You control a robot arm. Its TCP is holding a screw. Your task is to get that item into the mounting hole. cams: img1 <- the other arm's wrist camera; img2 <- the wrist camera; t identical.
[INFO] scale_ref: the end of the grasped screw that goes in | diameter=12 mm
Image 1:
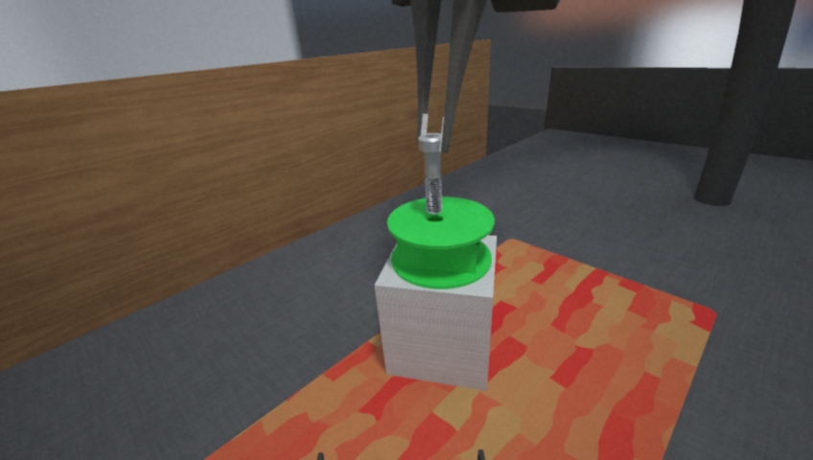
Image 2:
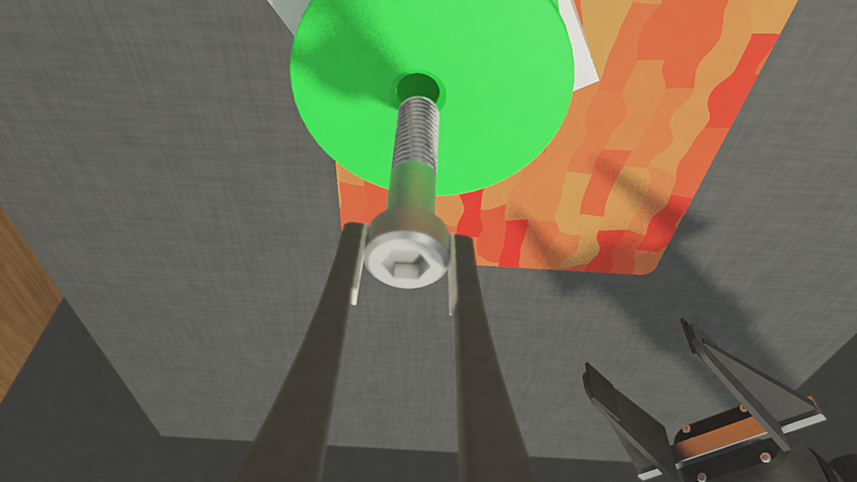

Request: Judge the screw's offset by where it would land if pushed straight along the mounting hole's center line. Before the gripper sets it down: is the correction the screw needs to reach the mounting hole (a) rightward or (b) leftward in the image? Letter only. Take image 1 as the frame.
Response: a

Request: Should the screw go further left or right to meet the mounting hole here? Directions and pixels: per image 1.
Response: right

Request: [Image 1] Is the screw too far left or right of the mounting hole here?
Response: left

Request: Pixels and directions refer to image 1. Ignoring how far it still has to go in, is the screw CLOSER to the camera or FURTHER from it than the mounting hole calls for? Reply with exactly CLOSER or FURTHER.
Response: CLOSER
